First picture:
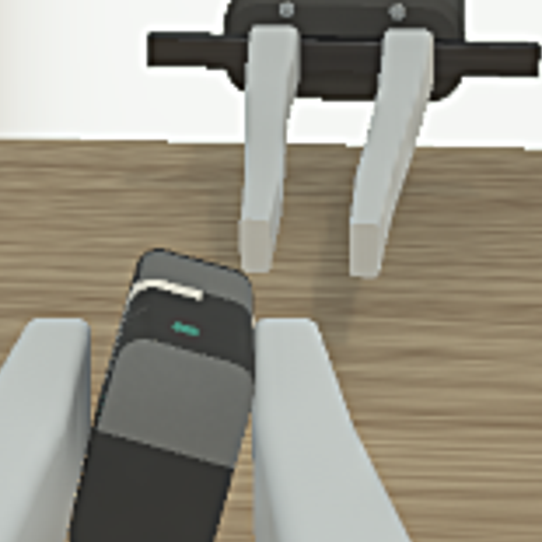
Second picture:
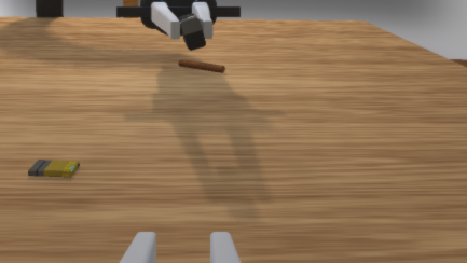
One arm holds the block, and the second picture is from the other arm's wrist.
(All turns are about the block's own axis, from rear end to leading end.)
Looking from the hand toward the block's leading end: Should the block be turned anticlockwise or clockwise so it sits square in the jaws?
anticlockwise

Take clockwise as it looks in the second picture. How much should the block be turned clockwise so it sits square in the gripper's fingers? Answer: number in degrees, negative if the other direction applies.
16

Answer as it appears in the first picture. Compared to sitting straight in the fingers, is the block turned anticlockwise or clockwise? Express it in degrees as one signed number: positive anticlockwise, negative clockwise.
-16

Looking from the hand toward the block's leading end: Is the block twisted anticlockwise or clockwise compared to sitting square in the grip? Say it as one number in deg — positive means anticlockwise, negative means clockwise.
-16
